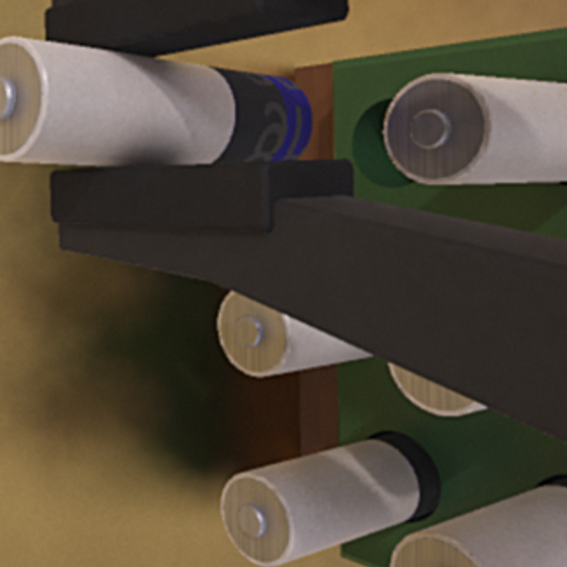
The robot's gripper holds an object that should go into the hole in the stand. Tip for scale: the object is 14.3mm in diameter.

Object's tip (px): [270, 125]
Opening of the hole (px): [392, 143]
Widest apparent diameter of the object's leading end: 98 px
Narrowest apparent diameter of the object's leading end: 83 px
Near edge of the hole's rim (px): [436, 144]
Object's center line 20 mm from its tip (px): [178, 116]
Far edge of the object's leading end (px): [230, 124]
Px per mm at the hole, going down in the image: 5.6
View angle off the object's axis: 35.6 degrees
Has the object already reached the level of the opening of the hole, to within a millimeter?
No
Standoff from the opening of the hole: 0.0421 m
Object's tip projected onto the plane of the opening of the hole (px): [435, 129]
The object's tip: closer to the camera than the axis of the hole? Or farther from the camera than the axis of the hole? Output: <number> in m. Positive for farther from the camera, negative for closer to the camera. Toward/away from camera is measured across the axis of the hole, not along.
-0.0078
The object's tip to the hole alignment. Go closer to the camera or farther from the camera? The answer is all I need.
Farther
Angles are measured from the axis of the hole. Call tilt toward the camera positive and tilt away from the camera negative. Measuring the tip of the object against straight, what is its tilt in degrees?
-3.9°
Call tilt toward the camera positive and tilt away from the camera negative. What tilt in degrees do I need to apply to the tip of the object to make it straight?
+3.9°
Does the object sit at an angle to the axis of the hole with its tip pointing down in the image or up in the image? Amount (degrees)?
2.4 degrees down
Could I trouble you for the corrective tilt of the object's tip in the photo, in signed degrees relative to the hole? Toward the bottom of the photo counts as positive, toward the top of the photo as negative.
-2.4°
